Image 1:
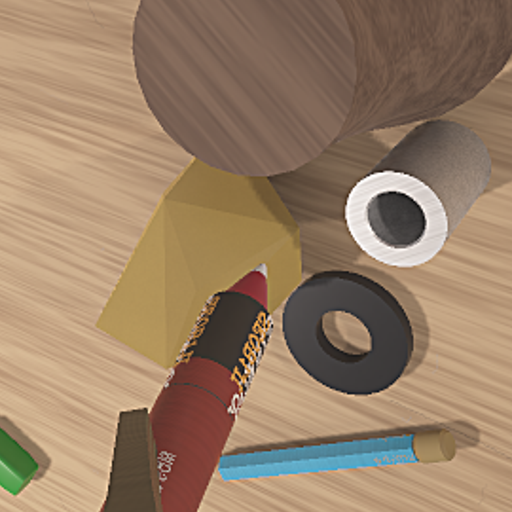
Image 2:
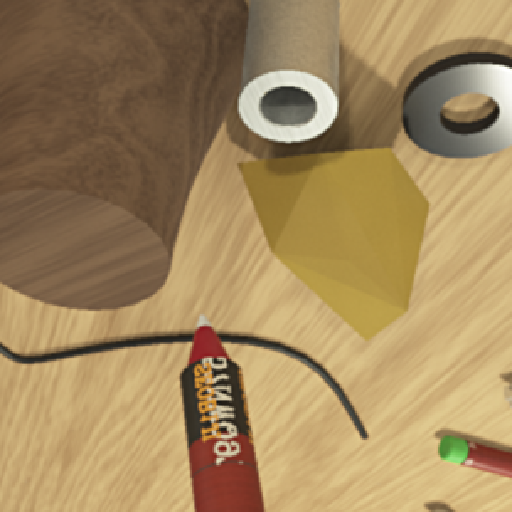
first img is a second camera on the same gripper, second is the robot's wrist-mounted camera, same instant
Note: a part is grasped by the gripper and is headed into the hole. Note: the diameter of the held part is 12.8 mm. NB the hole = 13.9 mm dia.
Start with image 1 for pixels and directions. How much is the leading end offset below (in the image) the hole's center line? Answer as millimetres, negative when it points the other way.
-13.9

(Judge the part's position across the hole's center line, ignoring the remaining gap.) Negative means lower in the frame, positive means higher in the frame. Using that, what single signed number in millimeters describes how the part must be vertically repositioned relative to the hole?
-13.9 mm

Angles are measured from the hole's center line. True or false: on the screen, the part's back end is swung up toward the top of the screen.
False

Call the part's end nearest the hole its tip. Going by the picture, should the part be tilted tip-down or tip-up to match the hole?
tip-down

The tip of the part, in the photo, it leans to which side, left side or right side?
left

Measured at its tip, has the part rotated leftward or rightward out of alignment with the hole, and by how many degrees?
Leftward, 9°
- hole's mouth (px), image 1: [395, 219]
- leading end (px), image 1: [262, 266]
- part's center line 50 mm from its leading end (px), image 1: [171, 463]
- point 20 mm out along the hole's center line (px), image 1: [365, 254]
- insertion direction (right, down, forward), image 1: [0.55, -0.35, 0.76]
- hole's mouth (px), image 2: [287, 107]
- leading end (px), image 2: [202, 316]
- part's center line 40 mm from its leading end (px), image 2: [225, 482]
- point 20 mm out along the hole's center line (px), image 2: [283, 168]
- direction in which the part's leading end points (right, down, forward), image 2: [-0.10, -0.76, 0.65]
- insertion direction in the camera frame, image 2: [0.11, -0.83, 0.55]
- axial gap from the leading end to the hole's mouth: 59.9 mm
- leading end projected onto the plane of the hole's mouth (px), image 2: [226, 116]
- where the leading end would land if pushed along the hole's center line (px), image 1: [372, 159]

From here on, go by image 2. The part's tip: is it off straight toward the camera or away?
Away, by 7°.
